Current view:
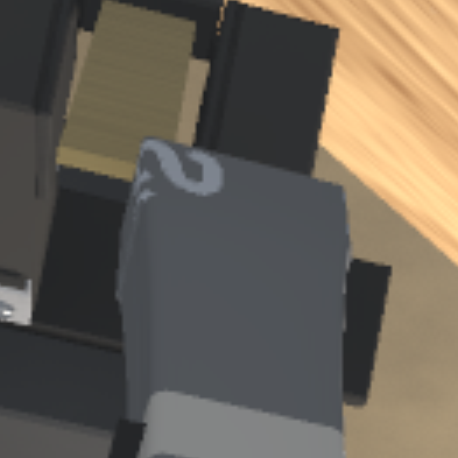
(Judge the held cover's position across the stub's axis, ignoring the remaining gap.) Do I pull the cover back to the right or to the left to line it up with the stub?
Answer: left
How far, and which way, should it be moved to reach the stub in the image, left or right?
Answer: 12.0 mm left
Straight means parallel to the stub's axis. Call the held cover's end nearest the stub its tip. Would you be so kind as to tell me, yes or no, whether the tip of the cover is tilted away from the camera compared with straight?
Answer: No
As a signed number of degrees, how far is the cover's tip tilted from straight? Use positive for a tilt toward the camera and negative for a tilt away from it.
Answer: +3°
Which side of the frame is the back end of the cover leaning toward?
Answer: Right
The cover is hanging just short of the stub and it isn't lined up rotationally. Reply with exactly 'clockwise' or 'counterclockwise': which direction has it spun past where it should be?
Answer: clockwise
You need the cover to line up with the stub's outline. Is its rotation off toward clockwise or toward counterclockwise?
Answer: It's off toward clockwise.
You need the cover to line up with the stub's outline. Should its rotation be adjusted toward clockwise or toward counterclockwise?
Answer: It should be adjusted toward counterclockwise.
